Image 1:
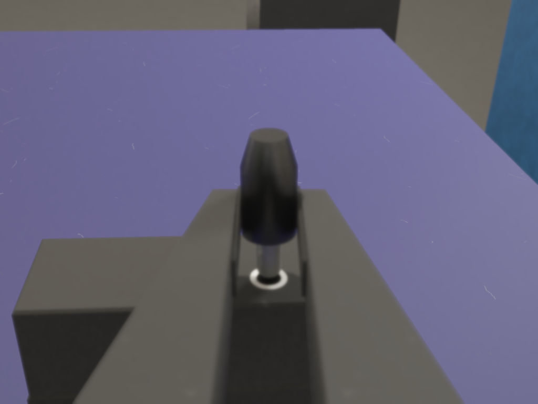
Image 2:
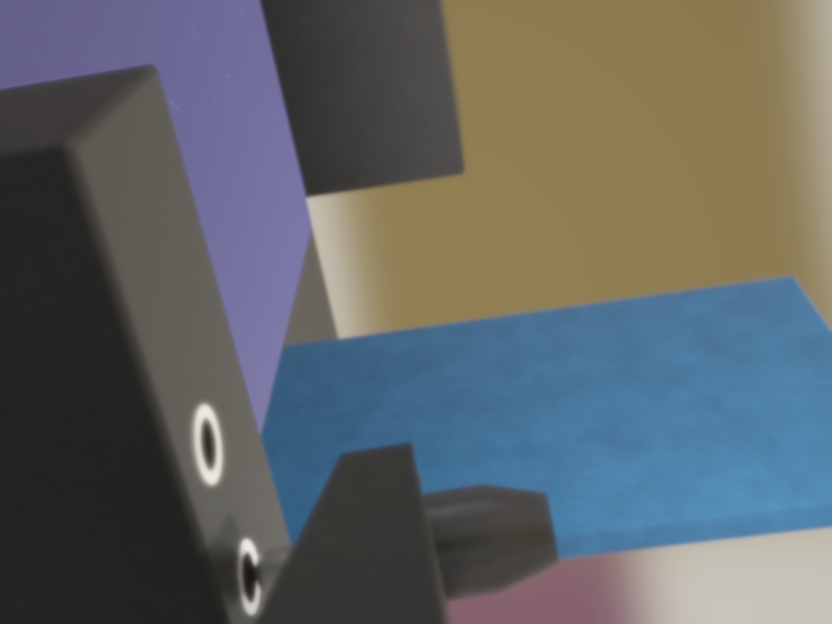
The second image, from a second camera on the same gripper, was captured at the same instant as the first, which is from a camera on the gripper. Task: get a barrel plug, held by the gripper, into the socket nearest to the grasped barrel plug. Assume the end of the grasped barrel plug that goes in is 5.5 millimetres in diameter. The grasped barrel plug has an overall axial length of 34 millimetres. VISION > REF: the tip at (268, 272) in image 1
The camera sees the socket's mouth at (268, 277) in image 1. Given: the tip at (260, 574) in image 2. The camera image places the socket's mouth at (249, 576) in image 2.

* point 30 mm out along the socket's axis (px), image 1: (272, 160)
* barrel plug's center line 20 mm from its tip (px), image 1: (268, 195)
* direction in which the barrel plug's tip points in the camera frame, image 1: [0.00, 0.88, 0.47]
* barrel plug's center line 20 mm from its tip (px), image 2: (431, 547)
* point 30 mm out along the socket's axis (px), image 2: (509, 546)
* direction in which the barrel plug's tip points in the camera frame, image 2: [-0.98, 0.17, 0.07]
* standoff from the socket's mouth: 1.3 mm
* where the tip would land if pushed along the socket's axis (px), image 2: (249, 576)
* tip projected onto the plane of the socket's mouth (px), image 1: (268, 277)
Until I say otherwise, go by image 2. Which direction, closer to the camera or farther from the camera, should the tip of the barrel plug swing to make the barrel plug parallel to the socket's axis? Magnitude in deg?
1° farther
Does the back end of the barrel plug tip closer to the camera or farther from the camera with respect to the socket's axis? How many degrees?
1° farther
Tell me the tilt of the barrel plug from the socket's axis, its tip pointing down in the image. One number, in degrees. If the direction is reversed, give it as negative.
2
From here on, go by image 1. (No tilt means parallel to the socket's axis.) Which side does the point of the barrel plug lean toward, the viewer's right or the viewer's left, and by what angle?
The viewer's right, 2°
